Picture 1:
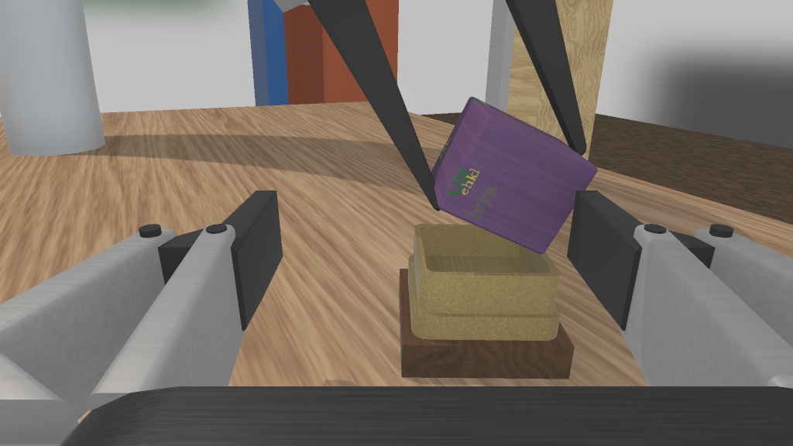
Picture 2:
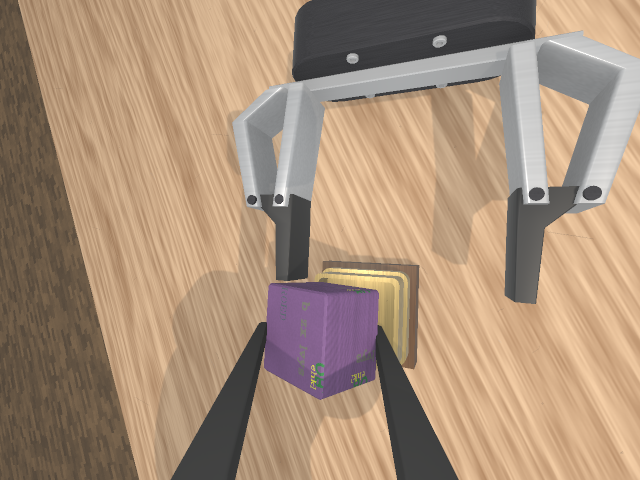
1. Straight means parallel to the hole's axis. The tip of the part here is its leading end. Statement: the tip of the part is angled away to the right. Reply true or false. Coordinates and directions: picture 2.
true

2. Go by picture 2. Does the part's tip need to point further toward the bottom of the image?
No

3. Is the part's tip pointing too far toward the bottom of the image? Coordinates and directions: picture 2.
Yes

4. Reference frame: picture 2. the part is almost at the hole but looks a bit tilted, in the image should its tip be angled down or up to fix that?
its tip should be angled up.
